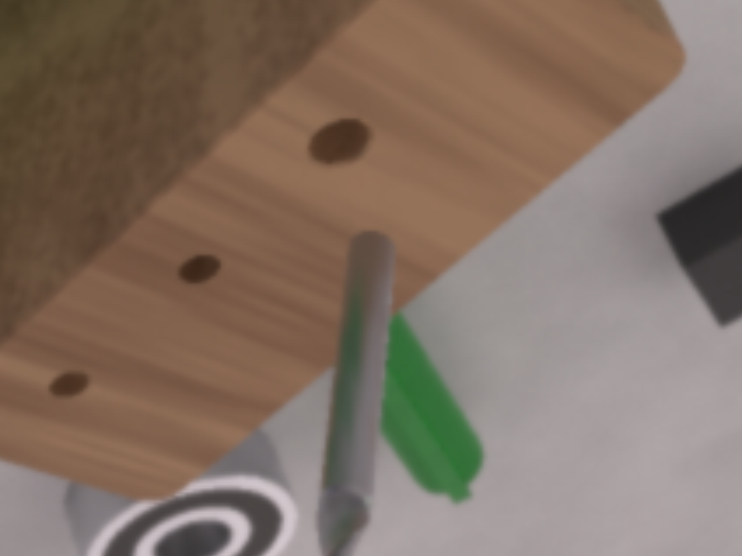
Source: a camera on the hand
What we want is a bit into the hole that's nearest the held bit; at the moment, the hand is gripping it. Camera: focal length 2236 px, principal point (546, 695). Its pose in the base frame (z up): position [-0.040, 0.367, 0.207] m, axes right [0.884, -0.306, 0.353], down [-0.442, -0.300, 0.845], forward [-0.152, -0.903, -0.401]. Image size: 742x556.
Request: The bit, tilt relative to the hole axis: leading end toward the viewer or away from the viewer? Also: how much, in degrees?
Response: away, 21°
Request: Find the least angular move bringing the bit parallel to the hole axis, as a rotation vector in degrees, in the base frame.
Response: [22, 14, 0]
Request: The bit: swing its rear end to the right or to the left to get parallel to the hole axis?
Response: right
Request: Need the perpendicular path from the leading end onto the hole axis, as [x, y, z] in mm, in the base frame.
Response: [0.7, -0.9, 0.0]
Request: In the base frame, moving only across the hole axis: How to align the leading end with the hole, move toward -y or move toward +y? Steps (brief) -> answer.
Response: Move to the right ≈ 0.8 mm, along [0.99, -0.16, 0.00]
Move away from the viewer ≈ 0.8 mm, along [-0.16, -0.99, 0.00]
y: 0.8 × -0.16 + 0.8 × -0.99 = -0.9 mm
Final answer: -y
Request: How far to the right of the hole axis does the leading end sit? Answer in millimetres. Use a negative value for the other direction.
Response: -0.8
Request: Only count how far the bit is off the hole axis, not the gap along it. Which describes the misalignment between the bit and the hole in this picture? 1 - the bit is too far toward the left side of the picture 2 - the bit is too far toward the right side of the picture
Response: 1
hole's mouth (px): (340, 143)
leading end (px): (372, 247)
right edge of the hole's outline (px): (369, 131)
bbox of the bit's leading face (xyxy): [348, 227, 395, 266]
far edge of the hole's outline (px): (348, 162)
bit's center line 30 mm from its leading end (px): (343, 522)
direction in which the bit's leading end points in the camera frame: [0.01, -0.75, 0.66]
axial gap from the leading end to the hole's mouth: 10.7 mm
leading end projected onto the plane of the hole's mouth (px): (327, 142)
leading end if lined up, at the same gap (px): (384, 248)
